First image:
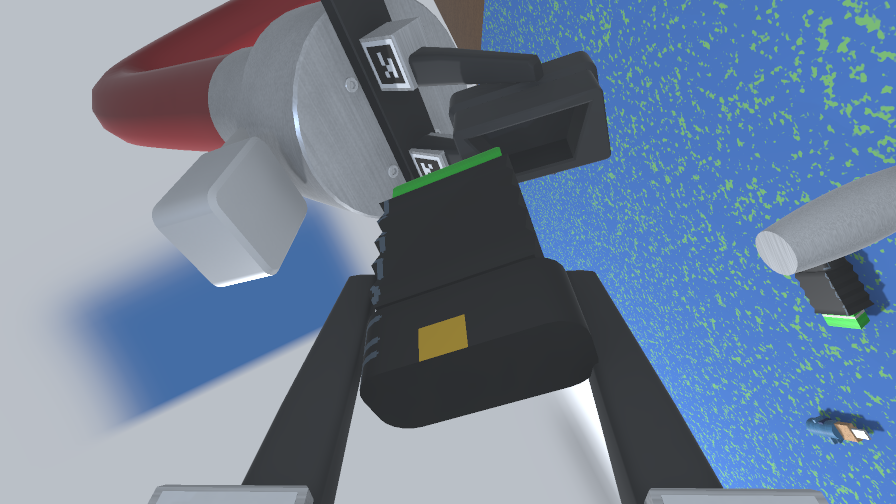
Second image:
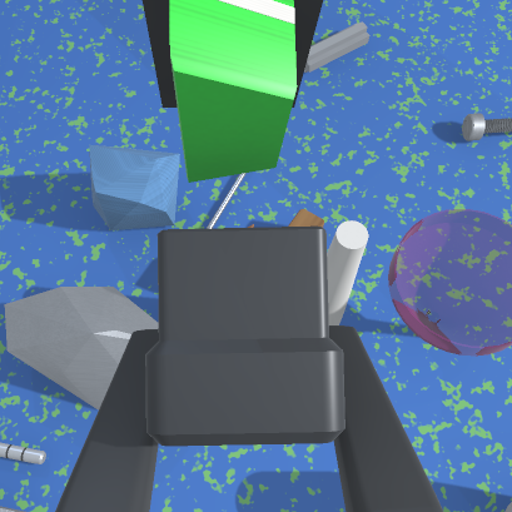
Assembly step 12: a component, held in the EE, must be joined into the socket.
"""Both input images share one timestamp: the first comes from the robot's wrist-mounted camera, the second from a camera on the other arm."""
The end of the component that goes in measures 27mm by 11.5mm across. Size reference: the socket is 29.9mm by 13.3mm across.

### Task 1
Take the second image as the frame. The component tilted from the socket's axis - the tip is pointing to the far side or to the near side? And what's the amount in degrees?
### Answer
Near side, 5 degrees
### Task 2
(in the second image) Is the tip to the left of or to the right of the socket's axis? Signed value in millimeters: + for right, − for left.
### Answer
-1
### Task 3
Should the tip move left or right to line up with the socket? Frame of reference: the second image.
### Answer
Right
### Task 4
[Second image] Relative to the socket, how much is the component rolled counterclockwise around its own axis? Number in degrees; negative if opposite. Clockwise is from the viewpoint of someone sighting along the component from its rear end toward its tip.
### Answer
+3
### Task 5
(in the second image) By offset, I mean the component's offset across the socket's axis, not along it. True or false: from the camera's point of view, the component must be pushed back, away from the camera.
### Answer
True
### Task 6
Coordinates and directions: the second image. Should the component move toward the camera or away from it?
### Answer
away
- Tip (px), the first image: (453,185)
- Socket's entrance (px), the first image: (532,146)
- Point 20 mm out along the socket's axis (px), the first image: (542,189)
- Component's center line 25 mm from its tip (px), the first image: (461,248)
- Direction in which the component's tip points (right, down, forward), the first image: [-0.05, -0.62, 0.78]
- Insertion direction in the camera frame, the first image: [0.04, -0.65, 0.76]
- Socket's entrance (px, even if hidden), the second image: (242,252)
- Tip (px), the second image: (233,138)
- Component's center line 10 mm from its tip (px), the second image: (231,52)
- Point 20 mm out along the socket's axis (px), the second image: (239,115)
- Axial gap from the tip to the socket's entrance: 9 mm
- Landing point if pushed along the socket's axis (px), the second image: (235,223)
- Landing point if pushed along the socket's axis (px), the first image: (454,166)
